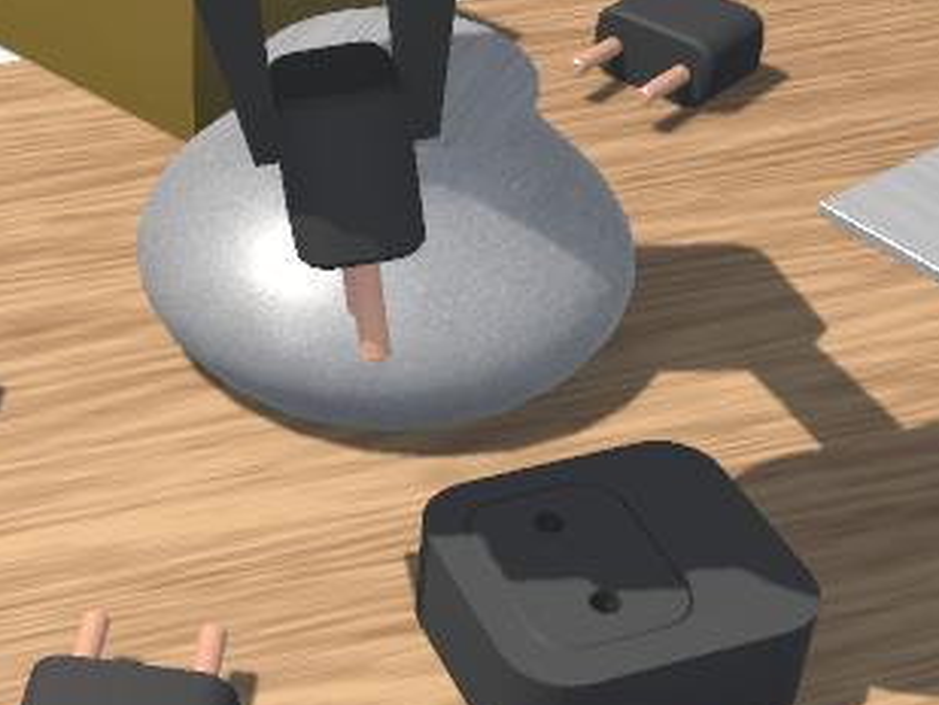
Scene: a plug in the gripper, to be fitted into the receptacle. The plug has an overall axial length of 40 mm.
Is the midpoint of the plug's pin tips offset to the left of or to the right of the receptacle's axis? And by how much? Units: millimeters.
Left, 35 mm
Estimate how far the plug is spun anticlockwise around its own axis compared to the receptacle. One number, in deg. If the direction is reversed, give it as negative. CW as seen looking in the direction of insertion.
-16
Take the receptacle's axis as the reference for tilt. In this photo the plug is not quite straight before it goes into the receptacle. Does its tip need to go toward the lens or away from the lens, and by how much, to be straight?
Away from the lens, 14°
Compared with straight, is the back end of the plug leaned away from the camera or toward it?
Away from the camera
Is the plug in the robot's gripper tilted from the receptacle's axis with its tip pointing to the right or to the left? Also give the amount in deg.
Right, 12°
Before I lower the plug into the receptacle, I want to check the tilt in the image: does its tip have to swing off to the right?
No
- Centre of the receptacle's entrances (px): (576, 561)
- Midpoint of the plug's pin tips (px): (369, 334)
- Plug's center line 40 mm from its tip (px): (332, 72)
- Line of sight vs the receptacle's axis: 47°
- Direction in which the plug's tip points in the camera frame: [0.16, 0.93, 0.34]
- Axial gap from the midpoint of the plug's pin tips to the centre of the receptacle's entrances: 40 mm
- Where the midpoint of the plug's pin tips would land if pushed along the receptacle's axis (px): (357, 535)
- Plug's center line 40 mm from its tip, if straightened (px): (383, 98)
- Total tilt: 18°
